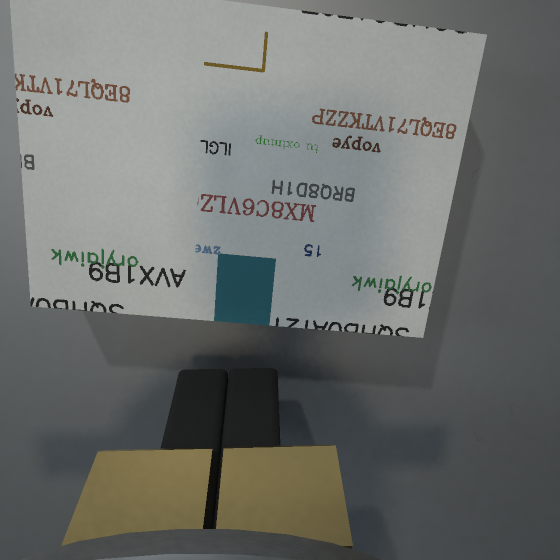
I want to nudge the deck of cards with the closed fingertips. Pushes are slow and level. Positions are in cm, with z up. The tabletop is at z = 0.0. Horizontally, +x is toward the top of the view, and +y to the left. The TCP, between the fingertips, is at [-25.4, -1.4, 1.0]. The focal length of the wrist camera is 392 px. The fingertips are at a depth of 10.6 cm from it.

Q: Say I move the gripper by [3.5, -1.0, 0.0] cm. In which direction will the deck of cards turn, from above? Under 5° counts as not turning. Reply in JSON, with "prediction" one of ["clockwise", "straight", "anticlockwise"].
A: {"prediction": "anticlockwise"}

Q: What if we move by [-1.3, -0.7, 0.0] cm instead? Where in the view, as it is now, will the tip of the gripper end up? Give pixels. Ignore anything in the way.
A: [257, 436]
